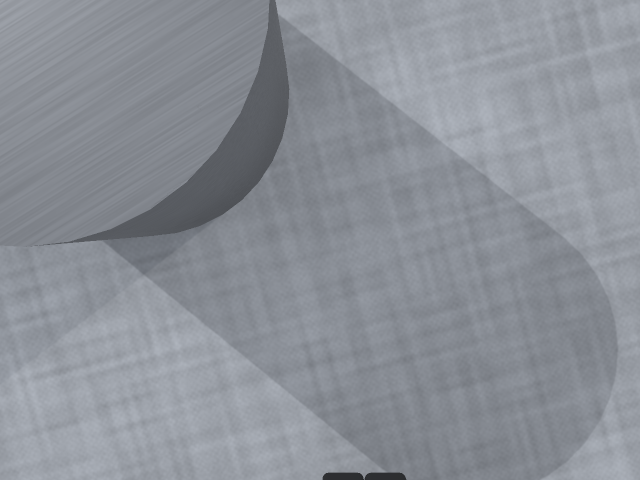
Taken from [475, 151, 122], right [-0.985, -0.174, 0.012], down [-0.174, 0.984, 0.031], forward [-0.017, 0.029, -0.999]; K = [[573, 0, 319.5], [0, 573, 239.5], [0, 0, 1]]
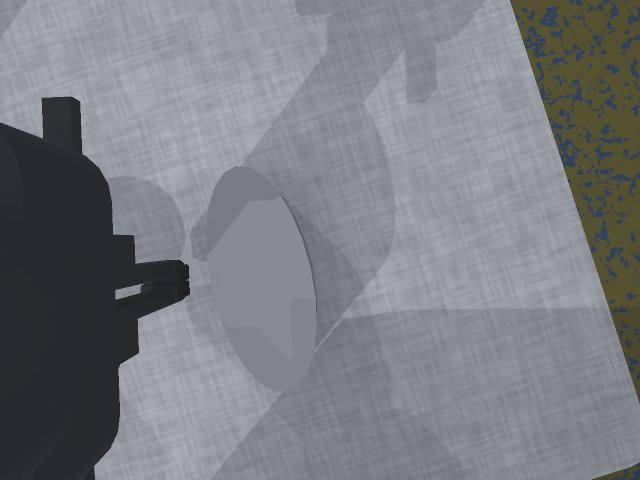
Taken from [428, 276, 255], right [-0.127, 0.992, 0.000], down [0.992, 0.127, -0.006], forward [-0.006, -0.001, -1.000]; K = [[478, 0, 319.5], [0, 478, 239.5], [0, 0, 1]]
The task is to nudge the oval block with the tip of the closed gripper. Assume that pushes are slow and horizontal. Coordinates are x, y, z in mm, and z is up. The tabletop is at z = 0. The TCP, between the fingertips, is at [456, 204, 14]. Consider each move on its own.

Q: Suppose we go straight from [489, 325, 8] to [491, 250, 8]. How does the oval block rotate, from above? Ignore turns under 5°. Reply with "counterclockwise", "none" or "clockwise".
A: clockwise

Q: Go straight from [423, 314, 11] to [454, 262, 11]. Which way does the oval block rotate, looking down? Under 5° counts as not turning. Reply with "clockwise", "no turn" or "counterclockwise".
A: clockwise

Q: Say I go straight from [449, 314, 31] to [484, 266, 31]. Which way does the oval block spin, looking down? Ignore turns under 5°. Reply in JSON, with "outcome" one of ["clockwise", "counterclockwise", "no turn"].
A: {"outcome": "clockwise"}

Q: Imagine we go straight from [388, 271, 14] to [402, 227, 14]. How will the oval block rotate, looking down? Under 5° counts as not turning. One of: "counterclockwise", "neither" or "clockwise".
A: counterclockwise

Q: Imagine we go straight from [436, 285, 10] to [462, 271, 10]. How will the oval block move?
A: It slides, and turns clockwise by about 20° (seen from above).

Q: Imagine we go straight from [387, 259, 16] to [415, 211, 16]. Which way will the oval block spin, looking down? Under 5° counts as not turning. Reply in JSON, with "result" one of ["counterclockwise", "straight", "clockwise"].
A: {"result": "counterclockwise"}

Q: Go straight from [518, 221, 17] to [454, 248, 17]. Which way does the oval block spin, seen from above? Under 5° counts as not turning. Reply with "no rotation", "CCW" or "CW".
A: CCW

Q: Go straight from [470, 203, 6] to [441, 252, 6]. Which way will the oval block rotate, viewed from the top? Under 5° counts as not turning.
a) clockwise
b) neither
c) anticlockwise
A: a

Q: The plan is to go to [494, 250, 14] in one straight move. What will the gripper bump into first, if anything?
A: The oval block
